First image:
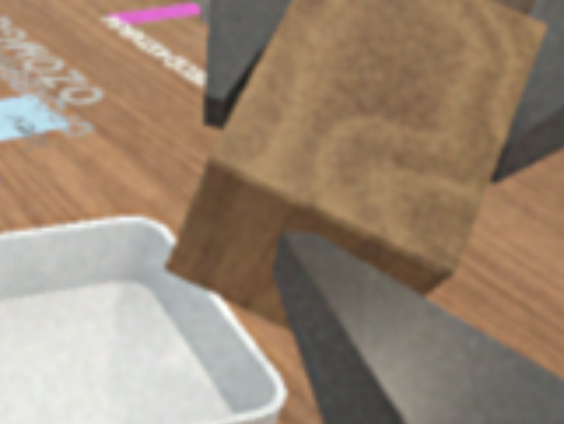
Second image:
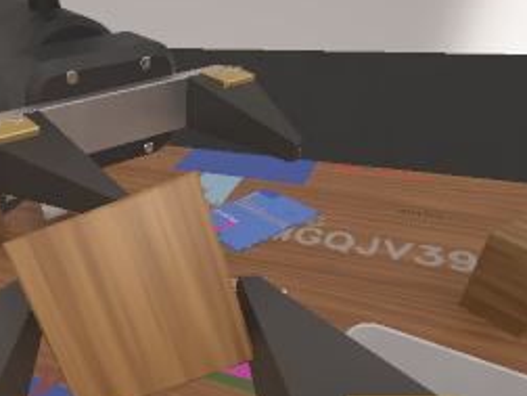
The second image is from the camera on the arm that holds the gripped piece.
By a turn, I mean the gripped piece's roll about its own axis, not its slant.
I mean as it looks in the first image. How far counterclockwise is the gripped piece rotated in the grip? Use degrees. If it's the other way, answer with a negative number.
-20
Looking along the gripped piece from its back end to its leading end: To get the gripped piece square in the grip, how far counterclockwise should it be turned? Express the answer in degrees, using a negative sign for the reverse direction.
-20
